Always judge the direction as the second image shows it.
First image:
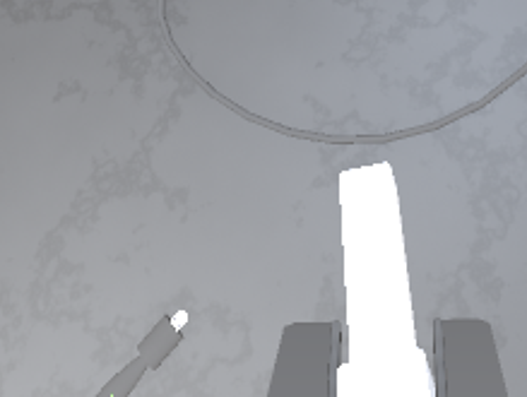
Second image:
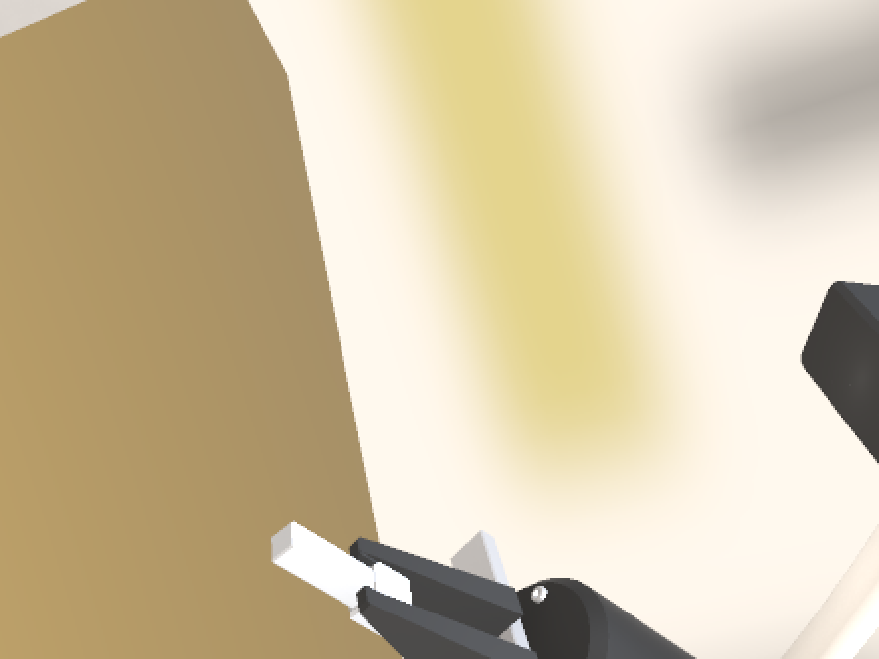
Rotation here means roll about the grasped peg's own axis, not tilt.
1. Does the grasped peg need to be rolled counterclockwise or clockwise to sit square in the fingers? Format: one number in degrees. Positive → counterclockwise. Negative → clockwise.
9

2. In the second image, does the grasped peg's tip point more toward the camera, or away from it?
Toward

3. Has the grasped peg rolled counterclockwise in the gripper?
No

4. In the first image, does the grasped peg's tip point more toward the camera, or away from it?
Away
